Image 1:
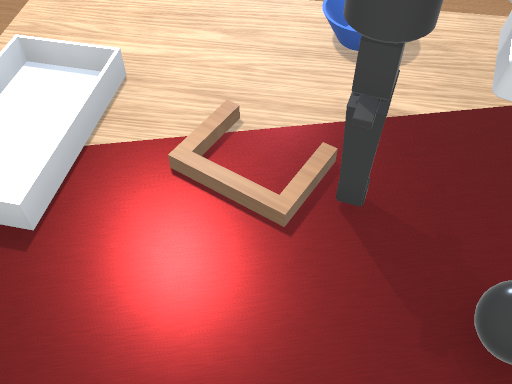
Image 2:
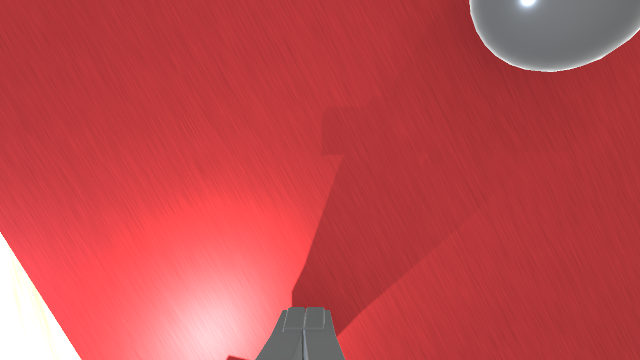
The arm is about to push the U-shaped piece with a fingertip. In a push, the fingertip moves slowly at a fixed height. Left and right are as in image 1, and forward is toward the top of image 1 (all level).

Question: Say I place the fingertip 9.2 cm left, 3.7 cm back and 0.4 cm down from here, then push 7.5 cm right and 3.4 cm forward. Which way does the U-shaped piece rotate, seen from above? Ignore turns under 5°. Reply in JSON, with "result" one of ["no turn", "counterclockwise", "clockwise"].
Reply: {"result": "counterclockwise"}
